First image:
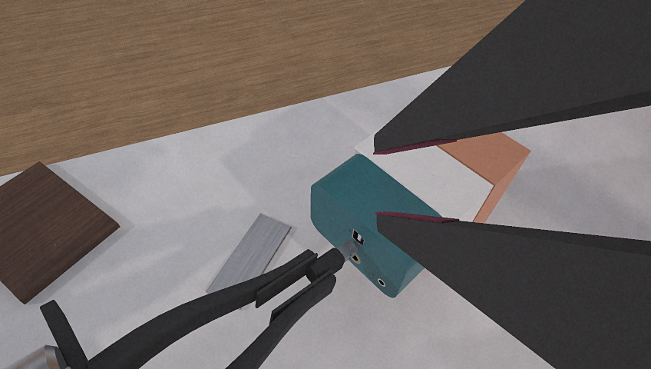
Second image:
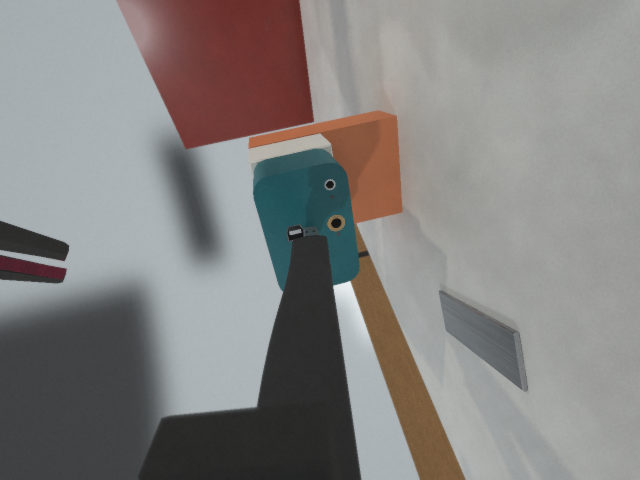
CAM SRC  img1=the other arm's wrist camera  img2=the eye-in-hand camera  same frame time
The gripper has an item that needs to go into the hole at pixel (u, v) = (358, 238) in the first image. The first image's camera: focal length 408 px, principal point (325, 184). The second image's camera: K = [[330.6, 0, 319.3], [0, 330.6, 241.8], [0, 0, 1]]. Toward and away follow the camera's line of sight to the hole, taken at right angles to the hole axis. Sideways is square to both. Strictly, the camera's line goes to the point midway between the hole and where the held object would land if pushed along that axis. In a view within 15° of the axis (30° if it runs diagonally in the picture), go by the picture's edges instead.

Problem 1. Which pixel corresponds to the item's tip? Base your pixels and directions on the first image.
(352, 247)
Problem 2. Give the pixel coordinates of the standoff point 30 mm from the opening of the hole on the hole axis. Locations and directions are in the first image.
(318, 271)
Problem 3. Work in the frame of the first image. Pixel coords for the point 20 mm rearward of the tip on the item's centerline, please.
(327, 265)
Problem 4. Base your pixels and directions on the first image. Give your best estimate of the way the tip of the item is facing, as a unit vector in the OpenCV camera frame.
[0.74, -0.40, 0.54]
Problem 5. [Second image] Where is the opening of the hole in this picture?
(295, 232)
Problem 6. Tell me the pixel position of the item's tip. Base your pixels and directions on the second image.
(311, 232)
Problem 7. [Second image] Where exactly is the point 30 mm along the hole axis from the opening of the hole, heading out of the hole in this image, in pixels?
(302, 260)
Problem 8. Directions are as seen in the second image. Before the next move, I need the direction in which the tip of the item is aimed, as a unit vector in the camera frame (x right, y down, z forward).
[-0.03, -0.51, 0.86]
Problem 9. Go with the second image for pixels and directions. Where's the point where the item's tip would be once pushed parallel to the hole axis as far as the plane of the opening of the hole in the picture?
(310, 230)
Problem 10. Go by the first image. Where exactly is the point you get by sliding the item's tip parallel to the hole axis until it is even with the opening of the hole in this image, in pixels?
(356, 244)
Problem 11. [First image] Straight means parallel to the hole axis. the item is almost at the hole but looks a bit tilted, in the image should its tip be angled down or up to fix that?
its tip should be angled up.
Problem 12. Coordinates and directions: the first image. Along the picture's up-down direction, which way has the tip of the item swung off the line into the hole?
Downward
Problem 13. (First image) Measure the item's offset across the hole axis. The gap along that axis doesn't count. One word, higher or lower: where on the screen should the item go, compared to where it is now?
higher
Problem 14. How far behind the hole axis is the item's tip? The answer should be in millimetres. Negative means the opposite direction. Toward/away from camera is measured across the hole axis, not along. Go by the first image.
8
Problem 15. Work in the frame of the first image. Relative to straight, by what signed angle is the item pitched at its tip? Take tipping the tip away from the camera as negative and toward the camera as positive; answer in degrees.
-8°
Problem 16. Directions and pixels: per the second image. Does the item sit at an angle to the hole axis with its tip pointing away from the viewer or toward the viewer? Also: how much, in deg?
1° toward
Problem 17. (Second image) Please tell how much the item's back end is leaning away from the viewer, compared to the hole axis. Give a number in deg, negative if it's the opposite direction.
1
